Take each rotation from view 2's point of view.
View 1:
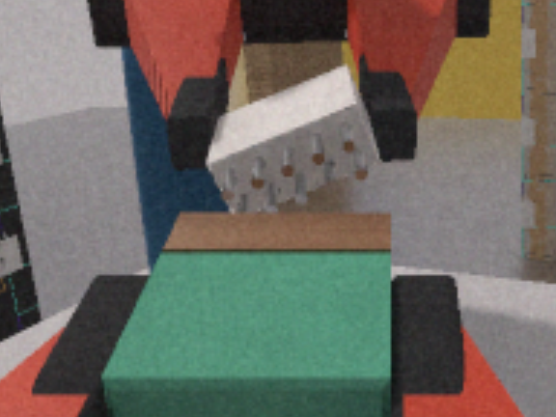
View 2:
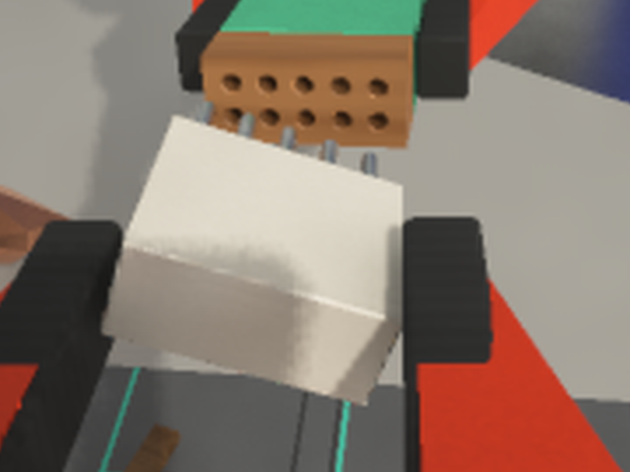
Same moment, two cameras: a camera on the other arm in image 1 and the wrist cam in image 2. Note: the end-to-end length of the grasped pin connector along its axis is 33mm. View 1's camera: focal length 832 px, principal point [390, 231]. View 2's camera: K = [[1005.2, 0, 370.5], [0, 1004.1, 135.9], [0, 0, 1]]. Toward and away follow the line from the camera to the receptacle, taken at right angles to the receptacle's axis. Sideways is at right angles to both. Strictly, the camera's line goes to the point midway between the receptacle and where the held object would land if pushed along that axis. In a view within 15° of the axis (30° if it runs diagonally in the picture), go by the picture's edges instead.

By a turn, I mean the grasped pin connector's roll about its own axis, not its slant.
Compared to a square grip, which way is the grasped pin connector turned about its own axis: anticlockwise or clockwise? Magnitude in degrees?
Clockwise, 21 deg
